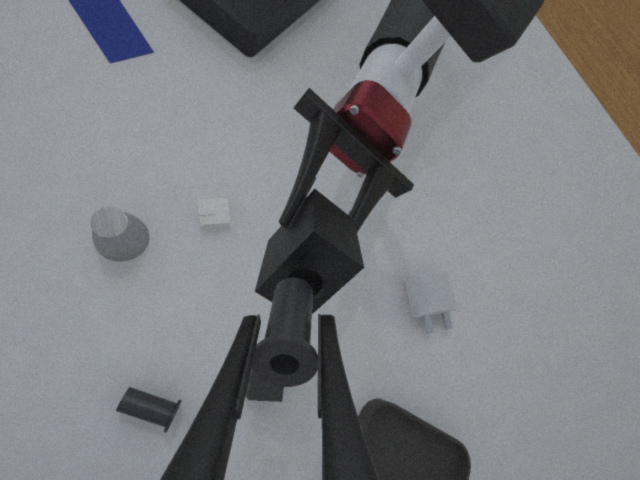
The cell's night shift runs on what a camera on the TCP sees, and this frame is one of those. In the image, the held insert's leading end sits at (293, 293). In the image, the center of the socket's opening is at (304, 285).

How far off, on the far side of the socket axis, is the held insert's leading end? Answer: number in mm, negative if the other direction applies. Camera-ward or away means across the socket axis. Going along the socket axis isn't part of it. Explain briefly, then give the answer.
Tip at (293, 293), socket at (304, 285)
Gap along the axis ≈ 11.1 mm
Pushed straight in, it lands at (295, 275)
Its miss has a component of 8.9 px closer to the camera
Scale that way ≈ 1.94 px/mm
Offset = 8.9 / 1.94 = 4.6 mm
Answer: -4.6
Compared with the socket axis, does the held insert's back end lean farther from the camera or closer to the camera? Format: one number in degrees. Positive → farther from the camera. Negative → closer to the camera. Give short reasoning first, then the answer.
Tip at (293, 293)
30 mm back along its center line: (285, 356)
If it were straight, that would be at (287, 358)
The difference has a component of 2.0 px closer to the camera
At about 2.29 px/mm, that's 2.0 / 2.29 = 0.9 mm
Its back end leans asin(0.9 / 30) = 2° that way, so its tip points farther from the camera
Answer: -2
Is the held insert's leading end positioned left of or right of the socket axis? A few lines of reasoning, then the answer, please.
Tip at (293, 293), socket at (304, 285)
Gap along the axis ≈ 11.1 mm
Pushed straight in, it lands at (295, 275)
Its miss has a component of 9.8 px left
Scale that way ≈ 2.43 px/mm
Offset = 9.8 / 2.43 = 4.0 mm
Answer: Left
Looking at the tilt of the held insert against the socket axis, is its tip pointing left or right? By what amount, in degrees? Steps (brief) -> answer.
Tip at (293, 293)
30 mm back along its center line: (285, 356)
If it were straight, that would be at (287, 358)
The difference has a component of 1.8 px left
At about 3.38 px/mm, that's 1.8 / 3.38 = 0.5 mm
Its back end leans asin(0.5 / 30) = 1° that way, so its tip points right
Answer: Right, 1°
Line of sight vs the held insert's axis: 38°
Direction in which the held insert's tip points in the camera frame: [0.01, -0.48, 0.88]
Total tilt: 2°
